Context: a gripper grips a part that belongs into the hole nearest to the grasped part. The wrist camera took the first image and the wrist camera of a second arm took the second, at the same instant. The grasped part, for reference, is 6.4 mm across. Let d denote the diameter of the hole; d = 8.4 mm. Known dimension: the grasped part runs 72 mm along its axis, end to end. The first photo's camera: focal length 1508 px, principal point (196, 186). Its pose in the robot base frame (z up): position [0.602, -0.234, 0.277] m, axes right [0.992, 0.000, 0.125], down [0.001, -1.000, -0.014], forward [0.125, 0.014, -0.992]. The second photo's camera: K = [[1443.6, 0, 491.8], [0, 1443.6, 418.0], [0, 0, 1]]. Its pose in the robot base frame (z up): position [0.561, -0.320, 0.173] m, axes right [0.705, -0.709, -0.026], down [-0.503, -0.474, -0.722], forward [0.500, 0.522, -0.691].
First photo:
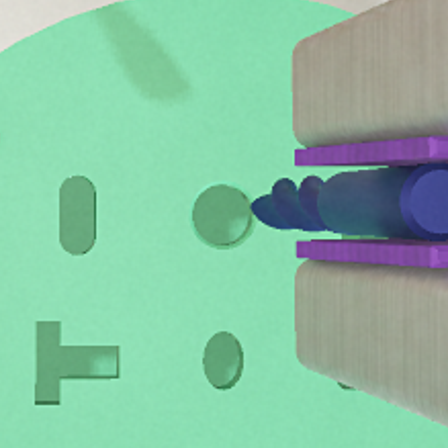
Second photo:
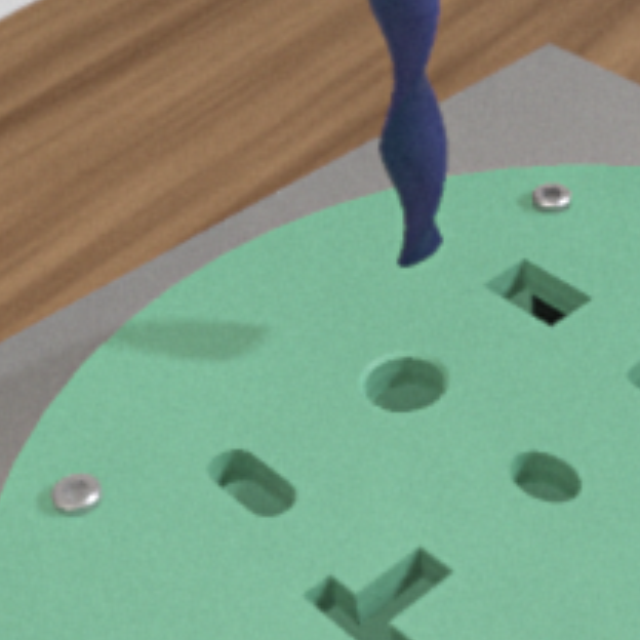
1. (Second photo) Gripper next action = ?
Shift the part 2.7 mm left and 4.1 mm toward the camera. Then push it straight in.
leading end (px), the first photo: (274, 204)
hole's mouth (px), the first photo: (223, 214)
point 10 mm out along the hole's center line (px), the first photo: (234, 215)
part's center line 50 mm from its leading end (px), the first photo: (372, 202)
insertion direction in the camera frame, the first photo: [-0.13, 0.01, 0.99]
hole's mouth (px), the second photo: (404, 380)
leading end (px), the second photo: (420, 250)
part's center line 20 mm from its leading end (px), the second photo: (408, 69)
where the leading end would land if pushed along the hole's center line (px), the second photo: (427, 352)
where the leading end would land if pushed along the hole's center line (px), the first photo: (257, 204)

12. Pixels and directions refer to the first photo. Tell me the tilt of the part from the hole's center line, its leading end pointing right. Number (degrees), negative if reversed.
-1

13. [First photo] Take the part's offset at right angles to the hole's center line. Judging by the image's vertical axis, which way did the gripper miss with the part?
Up
